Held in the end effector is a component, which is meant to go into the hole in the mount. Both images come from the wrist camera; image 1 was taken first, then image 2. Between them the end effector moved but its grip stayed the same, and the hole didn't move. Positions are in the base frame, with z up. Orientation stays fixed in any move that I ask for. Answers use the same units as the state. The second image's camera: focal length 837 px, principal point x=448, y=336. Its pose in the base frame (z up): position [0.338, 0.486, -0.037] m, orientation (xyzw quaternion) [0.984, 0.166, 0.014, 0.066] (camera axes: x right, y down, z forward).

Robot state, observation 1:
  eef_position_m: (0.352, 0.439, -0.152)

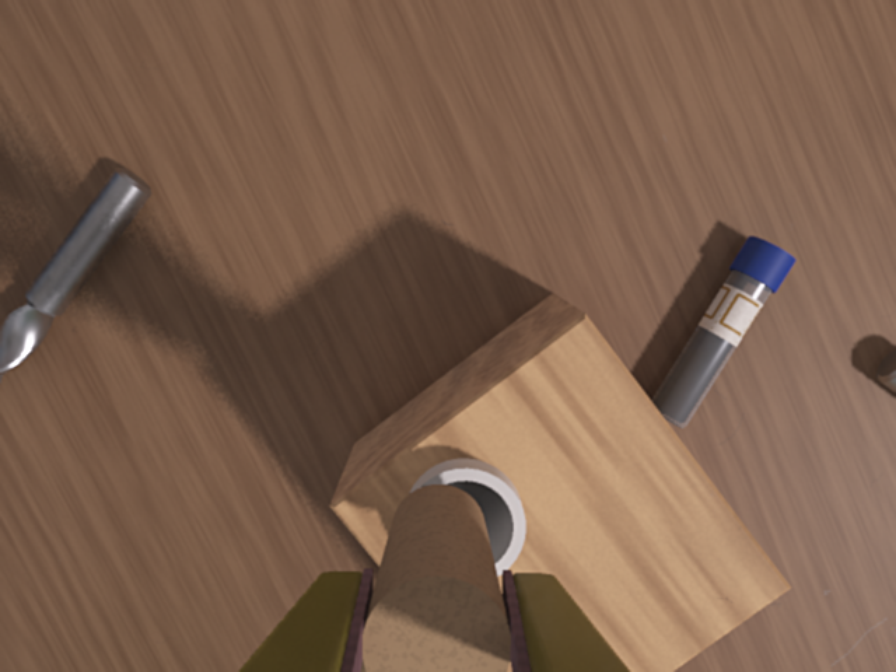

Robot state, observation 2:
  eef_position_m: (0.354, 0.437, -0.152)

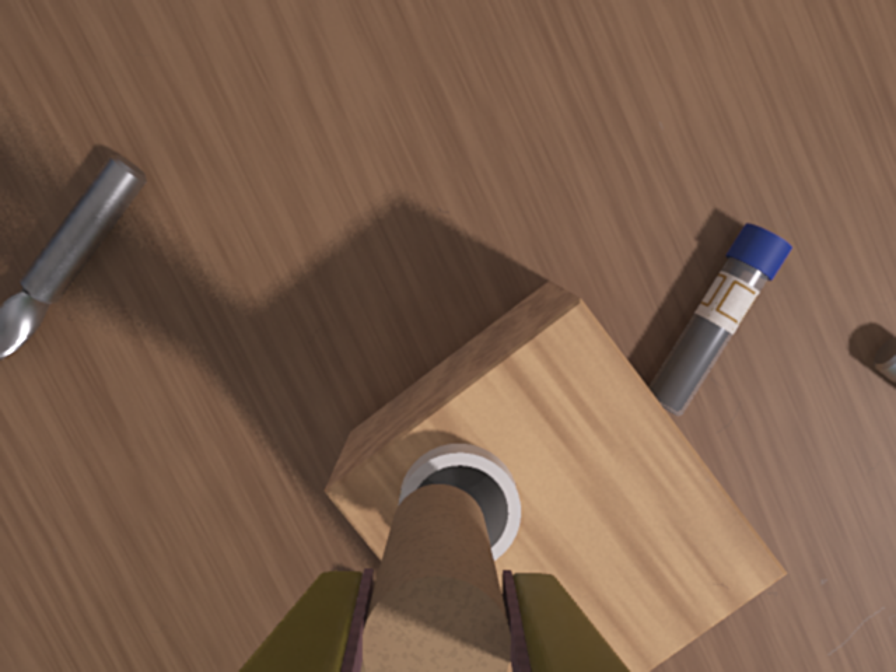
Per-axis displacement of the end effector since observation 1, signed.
(0.002, -0.002, 0.000)

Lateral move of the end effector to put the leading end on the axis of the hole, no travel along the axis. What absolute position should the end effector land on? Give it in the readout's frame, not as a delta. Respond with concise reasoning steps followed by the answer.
Now at (0.354, 0.437, -0.152)
Move by (0.004, 0.001, 0.000)
x: 0.354 + 0.004 = 0.358
y: 0.437 + 0.001 = 0.438
z: -0.152 + 0.000 = -0.152
=> (0.358, 0.438, -0.152)
